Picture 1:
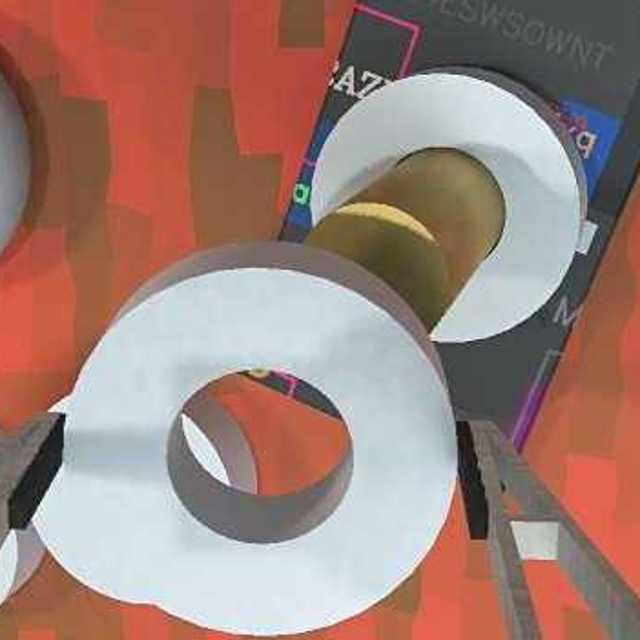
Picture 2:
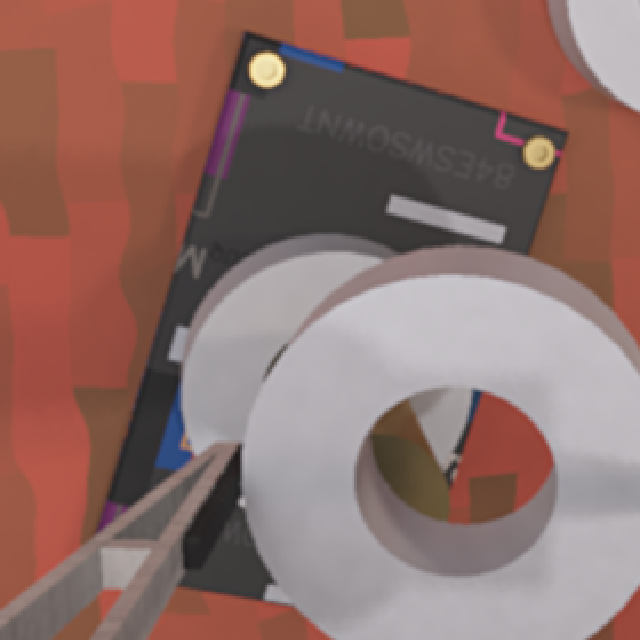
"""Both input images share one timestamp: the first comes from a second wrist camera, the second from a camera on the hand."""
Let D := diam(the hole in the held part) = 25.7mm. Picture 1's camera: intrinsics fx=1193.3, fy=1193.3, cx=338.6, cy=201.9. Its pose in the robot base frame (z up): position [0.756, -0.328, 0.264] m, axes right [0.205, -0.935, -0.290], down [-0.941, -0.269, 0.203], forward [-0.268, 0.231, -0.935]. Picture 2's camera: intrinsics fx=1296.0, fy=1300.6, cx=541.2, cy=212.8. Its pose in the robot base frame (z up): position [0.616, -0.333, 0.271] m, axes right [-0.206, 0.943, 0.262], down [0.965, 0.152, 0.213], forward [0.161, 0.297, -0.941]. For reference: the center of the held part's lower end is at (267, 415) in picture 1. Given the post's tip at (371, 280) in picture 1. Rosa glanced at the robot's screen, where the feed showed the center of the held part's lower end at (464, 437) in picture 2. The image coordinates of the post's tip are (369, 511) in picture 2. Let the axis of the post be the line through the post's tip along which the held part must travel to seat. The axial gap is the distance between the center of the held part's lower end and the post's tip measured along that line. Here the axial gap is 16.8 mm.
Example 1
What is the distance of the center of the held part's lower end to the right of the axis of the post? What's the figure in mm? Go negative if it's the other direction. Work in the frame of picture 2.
+16.4
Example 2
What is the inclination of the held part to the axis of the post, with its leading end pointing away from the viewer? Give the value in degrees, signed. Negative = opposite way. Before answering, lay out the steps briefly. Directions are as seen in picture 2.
Leading end at (464, 437)
10 mm back along its center line: (458, 467)
If it were straight, that would be at (480, 466)
The difference has a component of 6.8 px toward the viewer
At about 7.04 px/mm, that's 6.8 / 7.04 = 1.0 mm
Its tail end leans asin(1.0 / 10) = 6° that way, so its leading end points away from the viewer
So: +6
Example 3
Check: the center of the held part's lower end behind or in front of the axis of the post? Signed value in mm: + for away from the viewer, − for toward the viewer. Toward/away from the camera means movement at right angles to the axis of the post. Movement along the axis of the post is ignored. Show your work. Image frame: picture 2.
Picture 2: leading end at (464, 437), post at (369, 511)
Picture 1: leading end at (267, 415), post at (371, 280)
Let g be the gap along the axis, d the offset away from picture 2's camera, and s the offset to the right in picture 2
s ≈ 16.4 mm
In picture 2 it looks -5.0 mm out along the axis: 0.44 g + 0.89 d - 0.08 s = -5.0
In picture 1 it looks 25.1 mm out along the axis: 0.37 g - 0.43 d + 0.82 s = 25.1
Solving: g = 16.9 mm, d = -12.5 mm
So: -12.5
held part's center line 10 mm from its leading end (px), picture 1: (262, 443)
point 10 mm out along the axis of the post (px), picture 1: (353, 298)
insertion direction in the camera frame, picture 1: [0.29, -0.20, 0.94]
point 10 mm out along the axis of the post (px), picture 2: (378, 541)
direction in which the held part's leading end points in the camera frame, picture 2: [0.01, -0.22, 0.98]
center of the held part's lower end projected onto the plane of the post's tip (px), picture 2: (441, 395)
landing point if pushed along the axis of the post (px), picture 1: (303, 377)
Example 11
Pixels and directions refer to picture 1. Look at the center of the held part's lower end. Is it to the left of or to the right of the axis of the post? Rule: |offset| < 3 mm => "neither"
left
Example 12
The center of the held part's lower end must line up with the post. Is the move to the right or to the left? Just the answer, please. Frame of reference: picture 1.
right
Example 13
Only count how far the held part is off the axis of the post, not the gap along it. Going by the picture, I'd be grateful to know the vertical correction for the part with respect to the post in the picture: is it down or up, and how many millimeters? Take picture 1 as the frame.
Up, 17.3 mm
